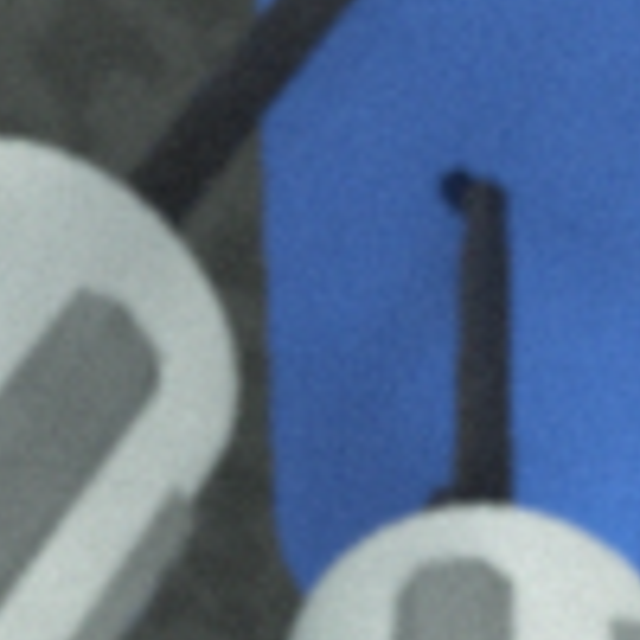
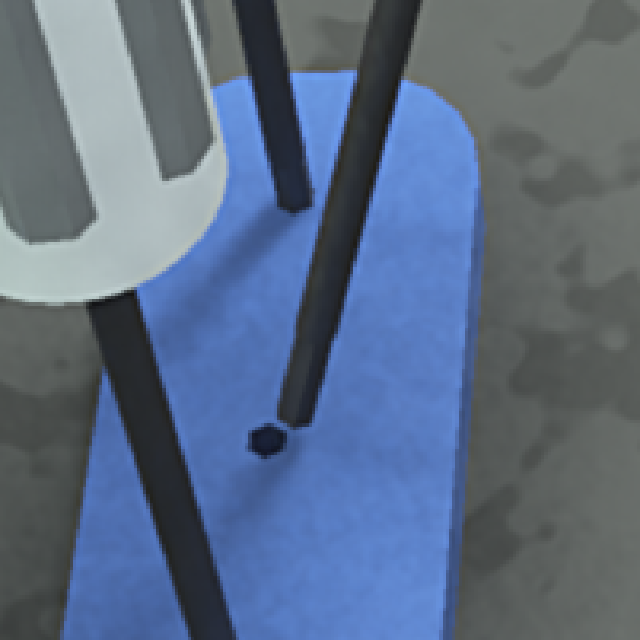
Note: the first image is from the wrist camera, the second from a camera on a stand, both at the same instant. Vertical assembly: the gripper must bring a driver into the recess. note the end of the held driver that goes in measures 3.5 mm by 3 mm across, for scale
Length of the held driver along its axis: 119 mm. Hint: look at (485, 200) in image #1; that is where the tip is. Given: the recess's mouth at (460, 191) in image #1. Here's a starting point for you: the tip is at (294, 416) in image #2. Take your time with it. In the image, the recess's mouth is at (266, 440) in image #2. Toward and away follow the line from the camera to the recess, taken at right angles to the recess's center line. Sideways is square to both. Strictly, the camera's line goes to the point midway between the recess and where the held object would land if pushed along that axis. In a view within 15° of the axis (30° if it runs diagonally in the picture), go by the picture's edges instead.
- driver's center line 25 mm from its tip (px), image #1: (484, 339)
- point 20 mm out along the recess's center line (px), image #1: (366, 338)
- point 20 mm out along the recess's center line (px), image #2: (230, 293)
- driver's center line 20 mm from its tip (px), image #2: (338, 239)
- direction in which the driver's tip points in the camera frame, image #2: [-0.21, 0.66, 0.72]
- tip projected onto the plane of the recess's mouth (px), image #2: (297, 431)
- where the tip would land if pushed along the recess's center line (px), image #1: (495, 185)
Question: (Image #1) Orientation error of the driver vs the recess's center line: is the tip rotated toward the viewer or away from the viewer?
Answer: away
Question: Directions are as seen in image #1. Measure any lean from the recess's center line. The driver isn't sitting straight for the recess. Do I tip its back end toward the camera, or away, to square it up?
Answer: Away
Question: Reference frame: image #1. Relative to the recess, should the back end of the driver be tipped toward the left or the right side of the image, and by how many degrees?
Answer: Toward the left side, 10 degrees
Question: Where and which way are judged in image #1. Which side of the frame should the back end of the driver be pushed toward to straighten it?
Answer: Left
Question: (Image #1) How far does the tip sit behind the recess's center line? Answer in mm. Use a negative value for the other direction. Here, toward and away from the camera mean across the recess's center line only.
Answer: -2.0
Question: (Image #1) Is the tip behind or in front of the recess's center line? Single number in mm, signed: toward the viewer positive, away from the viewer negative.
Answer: 2.0
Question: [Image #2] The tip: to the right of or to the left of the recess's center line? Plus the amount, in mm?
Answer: 2.7 mm right
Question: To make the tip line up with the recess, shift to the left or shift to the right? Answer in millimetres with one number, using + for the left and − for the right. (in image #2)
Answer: 2.7
